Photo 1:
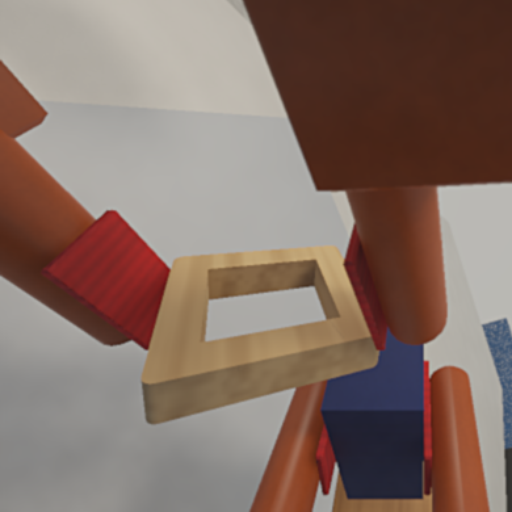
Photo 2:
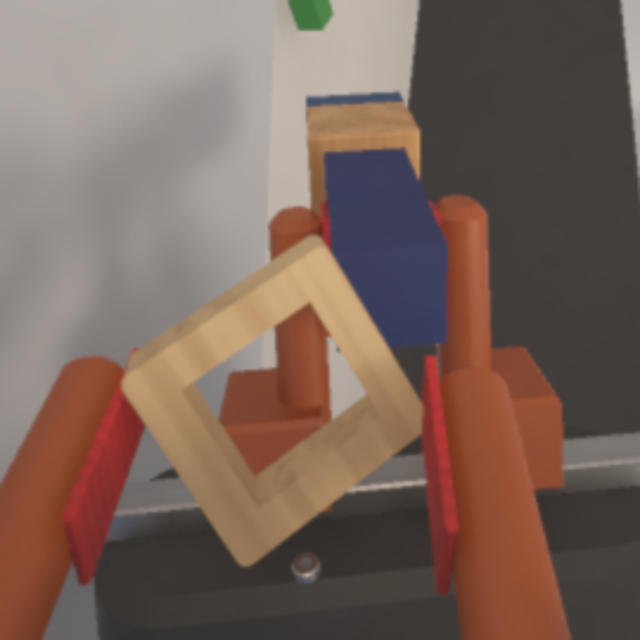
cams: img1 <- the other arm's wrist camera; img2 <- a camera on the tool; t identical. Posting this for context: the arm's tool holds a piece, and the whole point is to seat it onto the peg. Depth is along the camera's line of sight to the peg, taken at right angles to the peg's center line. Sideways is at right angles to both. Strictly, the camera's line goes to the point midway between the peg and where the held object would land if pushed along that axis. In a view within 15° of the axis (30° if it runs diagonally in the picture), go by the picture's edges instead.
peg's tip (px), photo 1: (377, 361)
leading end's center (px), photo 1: (269, 323)
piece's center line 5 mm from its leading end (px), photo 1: (270, 300)
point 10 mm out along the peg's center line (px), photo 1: (374, 330)
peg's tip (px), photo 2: (391, 299)
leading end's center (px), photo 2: (279, 379)
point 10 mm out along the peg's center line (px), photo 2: (400, 338)
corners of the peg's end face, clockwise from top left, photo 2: (332, 252), (447, 244), (446, 342), (337, 352)
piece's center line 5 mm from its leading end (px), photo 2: (283, 397)
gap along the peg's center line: 14 mm
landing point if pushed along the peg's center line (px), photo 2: (282, 317)
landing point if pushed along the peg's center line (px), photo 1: (286, 369)
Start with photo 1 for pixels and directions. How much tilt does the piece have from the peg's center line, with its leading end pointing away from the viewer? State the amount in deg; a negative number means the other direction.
-9
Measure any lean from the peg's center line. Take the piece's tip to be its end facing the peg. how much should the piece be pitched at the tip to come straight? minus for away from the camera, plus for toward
-9°
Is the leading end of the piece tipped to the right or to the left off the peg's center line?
left
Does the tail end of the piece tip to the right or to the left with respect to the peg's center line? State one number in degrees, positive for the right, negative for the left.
14
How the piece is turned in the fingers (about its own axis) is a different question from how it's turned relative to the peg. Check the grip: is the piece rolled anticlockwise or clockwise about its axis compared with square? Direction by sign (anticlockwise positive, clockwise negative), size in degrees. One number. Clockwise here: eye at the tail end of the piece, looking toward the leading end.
32
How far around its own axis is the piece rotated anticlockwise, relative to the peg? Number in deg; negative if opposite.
27
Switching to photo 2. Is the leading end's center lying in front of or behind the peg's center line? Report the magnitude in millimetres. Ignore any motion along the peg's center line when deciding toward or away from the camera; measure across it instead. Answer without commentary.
behind, 1 mm
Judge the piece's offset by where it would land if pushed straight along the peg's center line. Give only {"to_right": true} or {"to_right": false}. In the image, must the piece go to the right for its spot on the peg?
{"to_right": true}
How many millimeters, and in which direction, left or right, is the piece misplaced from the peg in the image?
19 mm, left
